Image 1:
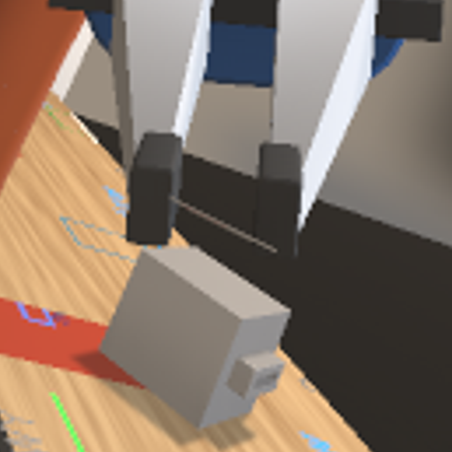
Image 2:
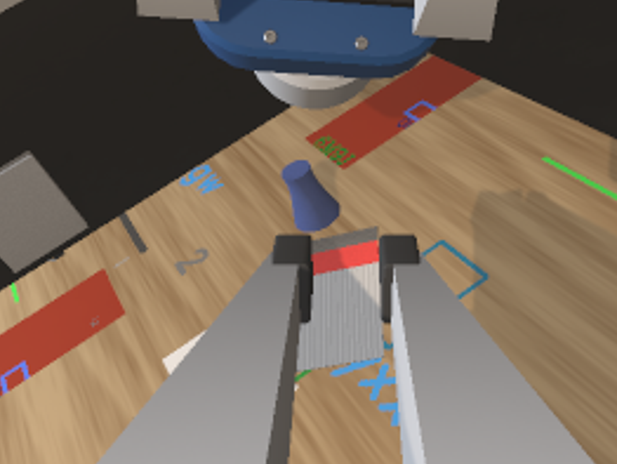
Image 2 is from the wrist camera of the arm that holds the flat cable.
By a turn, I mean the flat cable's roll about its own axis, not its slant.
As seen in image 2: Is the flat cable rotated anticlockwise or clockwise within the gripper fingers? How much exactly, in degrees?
Anticlockwise, 19°
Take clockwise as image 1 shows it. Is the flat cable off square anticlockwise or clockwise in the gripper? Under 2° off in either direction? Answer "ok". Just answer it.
Clockwise
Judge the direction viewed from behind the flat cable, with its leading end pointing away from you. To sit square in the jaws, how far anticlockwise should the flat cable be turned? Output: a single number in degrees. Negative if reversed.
-19
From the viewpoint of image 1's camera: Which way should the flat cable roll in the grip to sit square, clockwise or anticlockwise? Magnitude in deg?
Anticlockwise, 19°
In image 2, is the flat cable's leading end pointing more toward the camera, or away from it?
Away
